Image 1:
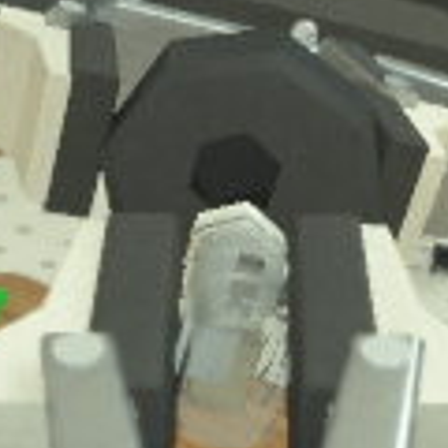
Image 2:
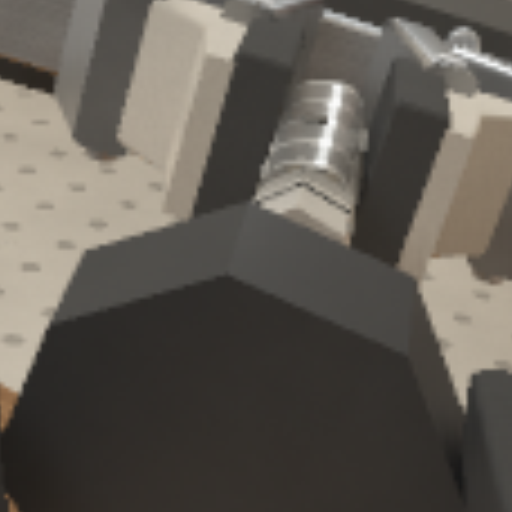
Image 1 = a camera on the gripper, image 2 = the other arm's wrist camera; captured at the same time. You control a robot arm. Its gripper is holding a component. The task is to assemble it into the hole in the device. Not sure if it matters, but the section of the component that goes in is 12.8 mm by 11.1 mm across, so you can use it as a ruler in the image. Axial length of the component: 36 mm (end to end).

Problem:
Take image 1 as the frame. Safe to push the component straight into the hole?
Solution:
Yes. It's lined up and straight, so push it straight in.
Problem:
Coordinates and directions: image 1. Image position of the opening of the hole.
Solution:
x=234, y=176
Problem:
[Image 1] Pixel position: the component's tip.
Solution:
x=234, y=245
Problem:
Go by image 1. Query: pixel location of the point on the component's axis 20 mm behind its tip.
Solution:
x=233, y=318
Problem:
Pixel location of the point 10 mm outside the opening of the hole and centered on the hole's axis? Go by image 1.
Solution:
x=234, y=202
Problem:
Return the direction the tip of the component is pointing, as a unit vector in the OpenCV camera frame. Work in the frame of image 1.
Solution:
[-0.03, -0.44, 0.90]
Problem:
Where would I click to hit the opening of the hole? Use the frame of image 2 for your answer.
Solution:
x=267, y=371
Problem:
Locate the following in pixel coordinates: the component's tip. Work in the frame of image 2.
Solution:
x=294, y=256
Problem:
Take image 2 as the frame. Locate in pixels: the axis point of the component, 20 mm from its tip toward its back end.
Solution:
x=312, y=181
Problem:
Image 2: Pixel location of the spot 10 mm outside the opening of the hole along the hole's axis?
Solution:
x=279, y=320
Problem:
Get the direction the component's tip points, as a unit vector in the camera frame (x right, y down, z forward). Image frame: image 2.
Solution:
[-0.13, 0.57, -0.81]
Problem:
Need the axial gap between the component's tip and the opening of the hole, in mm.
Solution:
24.4
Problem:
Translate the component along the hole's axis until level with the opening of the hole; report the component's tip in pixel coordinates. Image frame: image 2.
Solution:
x=267, y=371
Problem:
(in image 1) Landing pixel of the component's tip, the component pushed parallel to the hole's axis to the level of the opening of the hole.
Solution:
x=234, y=176
